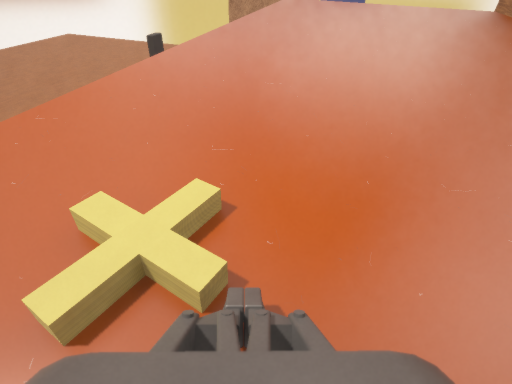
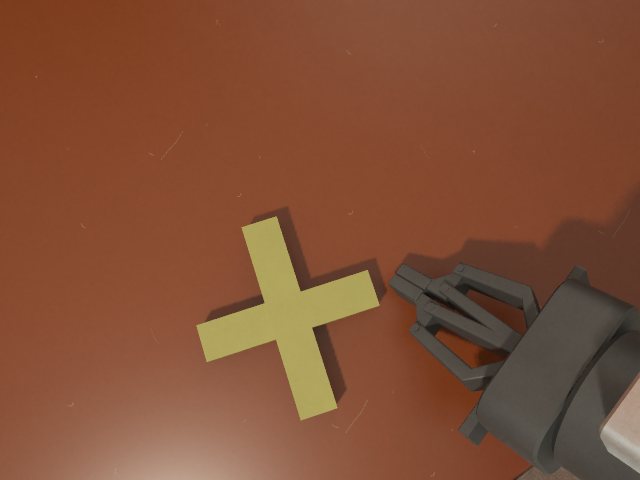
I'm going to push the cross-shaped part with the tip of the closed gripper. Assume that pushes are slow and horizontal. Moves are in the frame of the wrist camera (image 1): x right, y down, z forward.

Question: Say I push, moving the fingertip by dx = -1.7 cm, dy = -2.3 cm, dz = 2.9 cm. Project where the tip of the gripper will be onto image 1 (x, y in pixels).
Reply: (218, 250)

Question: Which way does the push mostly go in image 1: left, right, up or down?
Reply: up

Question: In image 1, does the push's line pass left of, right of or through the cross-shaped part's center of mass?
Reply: Right of it

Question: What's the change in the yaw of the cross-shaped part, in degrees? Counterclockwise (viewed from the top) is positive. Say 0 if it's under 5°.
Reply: 18

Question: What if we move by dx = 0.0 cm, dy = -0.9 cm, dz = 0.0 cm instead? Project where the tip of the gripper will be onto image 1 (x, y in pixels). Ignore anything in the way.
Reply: (244, 289)
